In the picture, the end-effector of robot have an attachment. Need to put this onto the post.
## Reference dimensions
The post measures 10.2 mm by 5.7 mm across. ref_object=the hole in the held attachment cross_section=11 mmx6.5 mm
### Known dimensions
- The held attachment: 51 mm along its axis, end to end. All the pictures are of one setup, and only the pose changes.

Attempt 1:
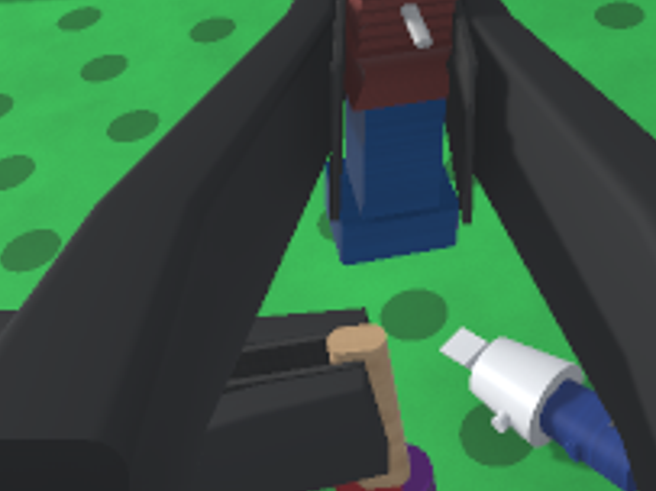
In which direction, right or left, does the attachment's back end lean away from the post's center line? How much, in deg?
8° right

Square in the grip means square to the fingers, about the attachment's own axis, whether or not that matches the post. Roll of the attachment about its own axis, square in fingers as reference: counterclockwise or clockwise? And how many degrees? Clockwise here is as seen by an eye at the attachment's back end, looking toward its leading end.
14° counterclockwise

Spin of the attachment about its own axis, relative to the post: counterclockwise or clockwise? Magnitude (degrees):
14° counterclockwise

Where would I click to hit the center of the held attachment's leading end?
[389, 223]

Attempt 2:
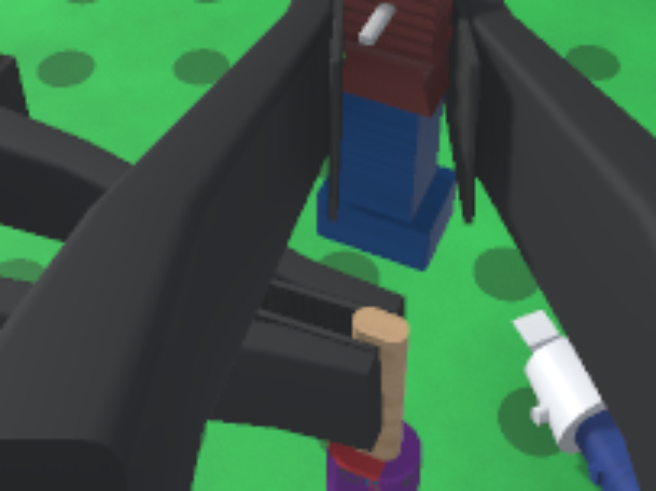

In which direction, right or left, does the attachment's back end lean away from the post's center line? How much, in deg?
0°

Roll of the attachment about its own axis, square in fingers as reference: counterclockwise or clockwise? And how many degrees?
22° clockwise

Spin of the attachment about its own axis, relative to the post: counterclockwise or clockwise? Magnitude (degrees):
0°

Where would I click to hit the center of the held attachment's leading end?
[385, 222]

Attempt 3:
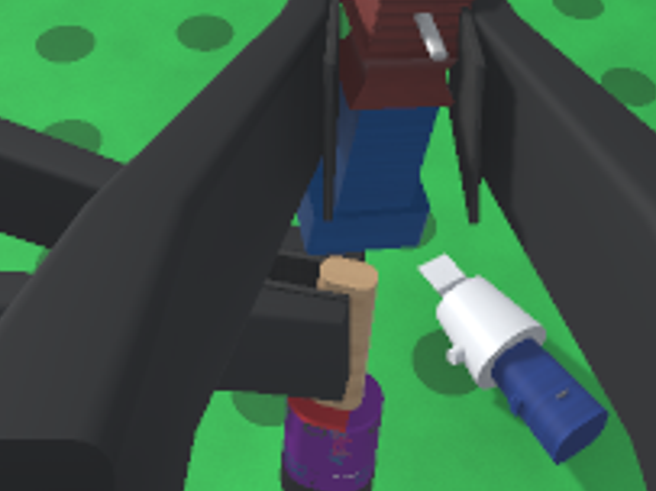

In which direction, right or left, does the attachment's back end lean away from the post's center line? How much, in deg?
6° right

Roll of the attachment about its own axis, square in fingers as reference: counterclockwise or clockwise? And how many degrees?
14° counterclockwise

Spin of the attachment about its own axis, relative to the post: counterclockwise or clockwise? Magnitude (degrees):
27° counterclockwise

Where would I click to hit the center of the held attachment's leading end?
[354, 215]
